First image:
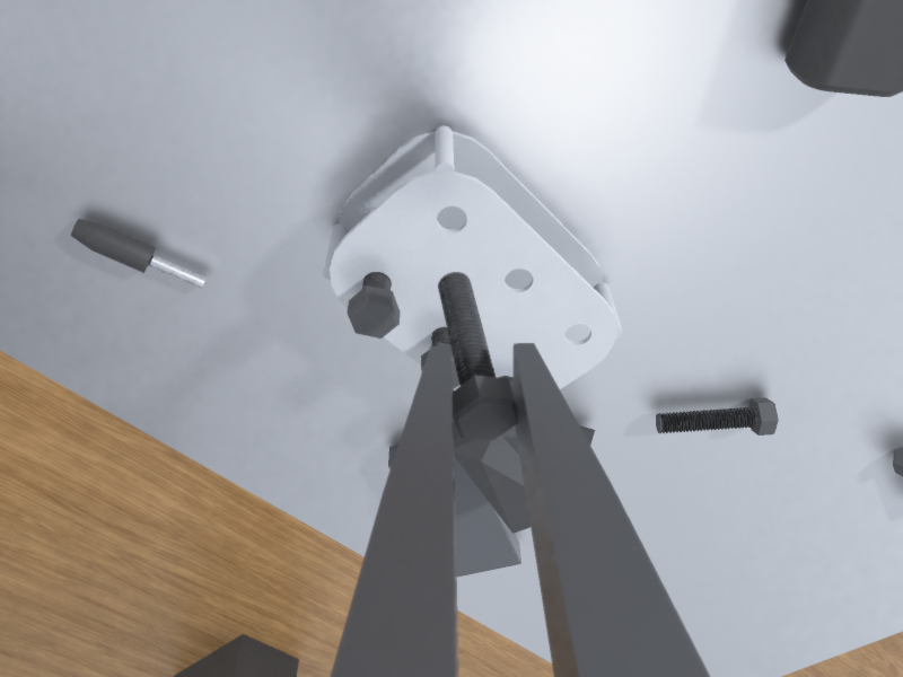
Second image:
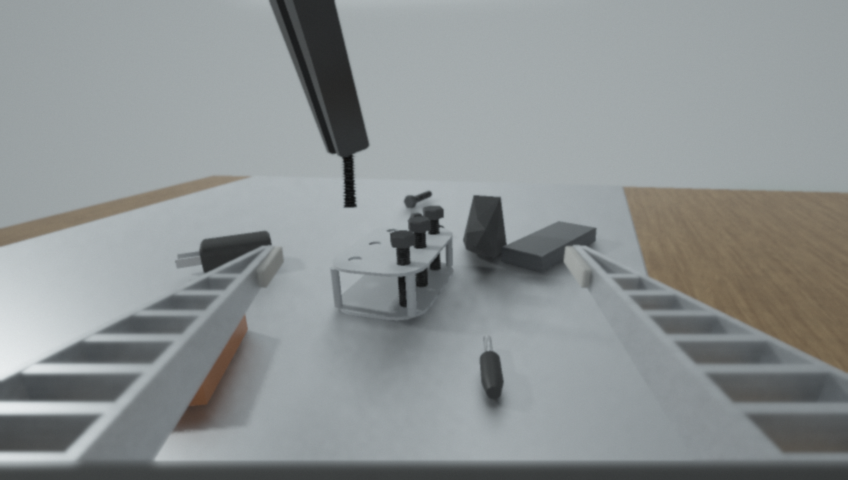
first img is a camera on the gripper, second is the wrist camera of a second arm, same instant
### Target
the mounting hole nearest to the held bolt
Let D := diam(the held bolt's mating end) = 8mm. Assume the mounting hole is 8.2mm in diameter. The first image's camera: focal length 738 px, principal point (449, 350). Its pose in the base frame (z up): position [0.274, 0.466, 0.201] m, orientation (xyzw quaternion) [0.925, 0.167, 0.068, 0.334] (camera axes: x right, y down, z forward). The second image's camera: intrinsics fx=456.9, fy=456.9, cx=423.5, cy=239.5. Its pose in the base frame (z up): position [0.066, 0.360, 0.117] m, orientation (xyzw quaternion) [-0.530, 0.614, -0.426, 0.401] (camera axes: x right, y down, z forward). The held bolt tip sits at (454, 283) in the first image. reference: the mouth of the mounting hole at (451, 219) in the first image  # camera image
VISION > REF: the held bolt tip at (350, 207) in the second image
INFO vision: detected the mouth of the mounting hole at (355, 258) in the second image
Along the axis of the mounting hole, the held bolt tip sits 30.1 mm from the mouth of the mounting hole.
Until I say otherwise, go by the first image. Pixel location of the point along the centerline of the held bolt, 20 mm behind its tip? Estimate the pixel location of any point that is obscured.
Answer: (468, 342)

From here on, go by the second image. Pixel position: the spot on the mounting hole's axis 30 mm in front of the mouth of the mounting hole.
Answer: (350, 207)

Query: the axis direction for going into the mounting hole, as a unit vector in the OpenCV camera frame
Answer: [0.04, 0.95, 0.31]

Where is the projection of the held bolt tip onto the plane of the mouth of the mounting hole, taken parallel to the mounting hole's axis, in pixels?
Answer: (355, 258)

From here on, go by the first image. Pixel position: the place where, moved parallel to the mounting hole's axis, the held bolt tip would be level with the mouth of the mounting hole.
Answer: (451, 219)

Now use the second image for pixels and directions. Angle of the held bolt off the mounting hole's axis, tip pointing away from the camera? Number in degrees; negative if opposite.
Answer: -9.2

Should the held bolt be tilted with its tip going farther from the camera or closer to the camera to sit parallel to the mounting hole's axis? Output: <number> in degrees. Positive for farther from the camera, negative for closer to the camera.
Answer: 9.2

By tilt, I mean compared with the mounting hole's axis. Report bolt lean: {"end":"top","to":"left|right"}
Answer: {"end":"top","to":"right"}

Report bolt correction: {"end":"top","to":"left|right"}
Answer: {"end":"top","to":"left"}
